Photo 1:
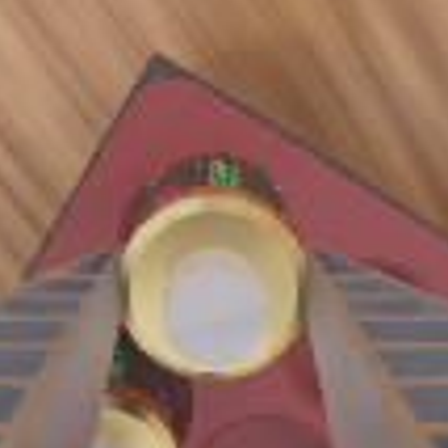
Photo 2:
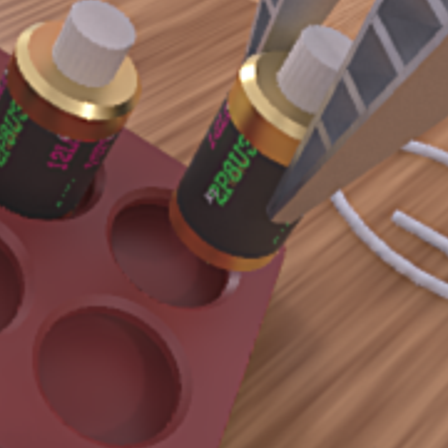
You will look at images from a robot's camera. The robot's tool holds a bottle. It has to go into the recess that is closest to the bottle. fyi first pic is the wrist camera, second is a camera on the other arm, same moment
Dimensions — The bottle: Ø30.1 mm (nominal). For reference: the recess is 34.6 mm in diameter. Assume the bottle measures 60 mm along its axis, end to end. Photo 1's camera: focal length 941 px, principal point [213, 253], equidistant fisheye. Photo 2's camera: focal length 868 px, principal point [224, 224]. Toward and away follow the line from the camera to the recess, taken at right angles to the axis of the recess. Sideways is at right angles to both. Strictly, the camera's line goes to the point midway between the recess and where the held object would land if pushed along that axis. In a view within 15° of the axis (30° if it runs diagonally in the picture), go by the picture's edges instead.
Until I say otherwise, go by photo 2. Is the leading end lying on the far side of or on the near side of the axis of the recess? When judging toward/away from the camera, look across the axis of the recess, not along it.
far side
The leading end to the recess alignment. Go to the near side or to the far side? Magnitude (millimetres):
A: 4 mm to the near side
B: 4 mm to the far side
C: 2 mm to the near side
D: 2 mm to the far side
A
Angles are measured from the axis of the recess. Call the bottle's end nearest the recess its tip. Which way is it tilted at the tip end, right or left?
right
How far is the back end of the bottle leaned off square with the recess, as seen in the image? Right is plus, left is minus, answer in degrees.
-5°
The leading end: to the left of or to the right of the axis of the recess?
right
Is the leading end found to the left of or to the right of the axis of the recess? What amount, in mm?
right, 6 mm
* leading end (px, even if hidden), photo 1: [213, 221]
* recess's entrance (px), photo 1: [205, 247]
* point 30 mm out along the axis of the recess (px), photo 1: [213, 279]
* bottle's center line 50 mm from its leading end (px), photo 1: [213, 298]
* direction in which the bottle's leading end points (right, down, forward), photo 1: [0.00, -0.26, 0.96]
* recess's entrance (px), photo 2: [175, 246]
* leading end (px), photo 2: [221, 228]
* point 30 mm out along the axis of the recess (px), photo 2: [229, 175]
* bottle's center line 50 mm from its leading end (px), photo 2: [312, 83]
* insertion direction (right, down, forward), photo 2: [-0.46, 0.57, 0.68]
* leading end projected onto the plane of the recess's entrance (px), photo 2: [201, 252]
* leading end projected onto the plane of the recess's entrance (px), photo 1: [210, 212]
